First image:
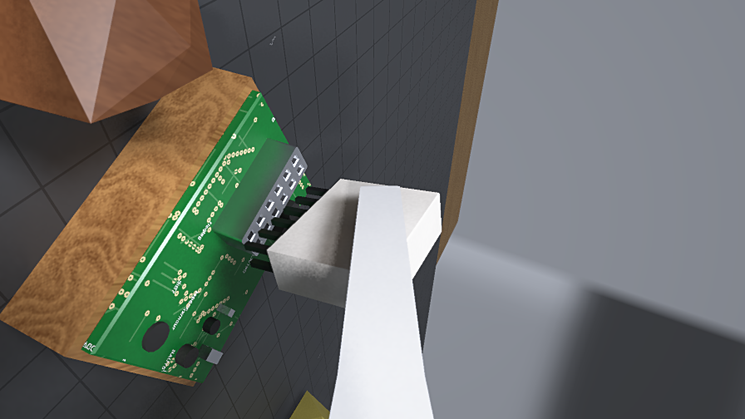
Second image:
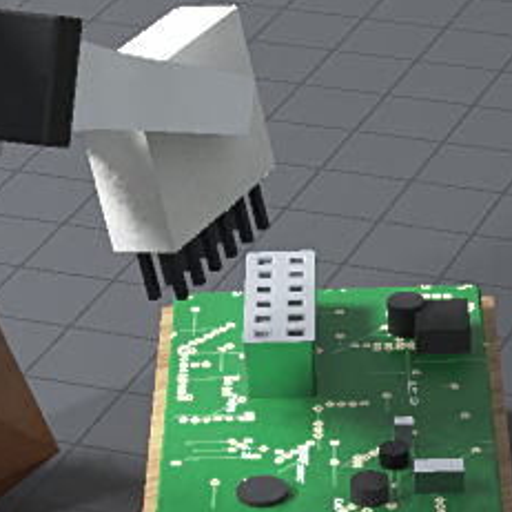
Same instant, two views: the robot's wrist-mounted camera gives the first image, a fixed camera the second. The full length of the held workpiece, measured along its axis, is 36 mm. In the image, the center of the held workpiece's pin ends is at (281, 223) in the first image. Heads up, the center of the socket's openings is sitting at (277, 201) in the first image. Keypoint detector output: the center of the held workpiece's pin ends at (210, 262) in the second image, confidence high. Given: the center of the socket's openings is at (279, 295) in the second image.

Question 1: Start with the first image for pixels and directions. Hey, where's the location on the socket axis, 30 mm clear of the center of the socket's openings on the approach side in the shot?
(372, 235)
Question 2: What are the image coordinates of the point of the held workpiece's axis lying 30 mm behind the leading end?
(389, 245)
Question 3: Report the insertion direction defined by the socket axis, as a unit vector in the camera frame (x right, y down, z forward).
[-0.90, -0.30, 0.31]
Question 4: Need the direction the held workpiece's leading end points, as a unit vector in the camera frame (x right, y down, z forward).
[-0.89, -0.15, 0.44]
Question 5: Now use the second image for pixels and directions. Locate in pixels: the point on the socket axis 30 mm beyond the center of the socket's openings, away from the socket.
(272, 123)
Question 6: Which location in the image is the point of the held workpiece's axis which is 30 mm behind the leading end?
(164, 83)
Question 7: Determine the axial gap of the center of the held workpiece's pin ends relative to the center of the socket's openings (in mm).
11 mm
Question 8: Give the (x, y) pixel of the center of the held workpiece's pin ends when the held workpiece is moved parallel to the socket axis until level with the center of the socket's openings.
(213, 322)
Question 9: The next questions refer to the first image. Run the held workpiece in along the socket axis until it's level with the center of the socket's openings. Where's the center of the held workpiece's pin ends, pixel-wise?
(247, 211)
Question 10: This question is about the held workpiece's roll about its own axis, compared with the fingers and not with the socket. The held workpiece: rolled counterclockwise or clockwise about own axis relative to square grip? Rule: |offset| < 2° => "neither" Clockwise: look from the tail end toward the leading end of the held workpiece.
neither
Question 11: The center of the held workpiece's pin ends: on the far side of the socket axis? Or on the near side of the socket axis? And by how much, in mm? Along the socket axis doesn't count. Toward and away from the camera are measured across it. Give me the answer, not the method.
Near side, 13 mm
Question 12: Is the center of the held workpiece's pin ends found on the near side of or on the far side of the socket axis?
Near side
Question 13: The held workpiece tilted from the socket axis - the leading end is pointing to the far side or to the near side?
Far side
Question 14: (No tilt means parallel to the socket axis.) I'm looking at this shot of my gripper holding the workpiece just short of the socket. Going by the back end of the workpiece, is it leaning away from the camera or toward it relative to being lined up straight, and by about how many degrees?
Toward the camera, 9°
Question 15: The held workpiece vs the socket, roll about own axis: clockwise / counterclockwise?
Clockwise
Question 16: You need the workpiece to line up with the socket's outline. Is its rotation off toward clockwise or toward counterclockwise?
It's off toward clockwise.
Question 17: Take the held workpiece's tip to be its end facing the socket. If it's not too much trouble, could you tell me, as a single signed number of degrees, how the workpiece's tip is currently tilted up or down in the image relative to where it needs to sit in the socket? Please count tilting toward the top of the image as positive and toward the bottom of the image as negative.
-7°
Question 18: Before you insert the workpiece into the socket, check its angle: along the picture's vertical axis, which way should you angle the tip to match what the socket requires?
Up
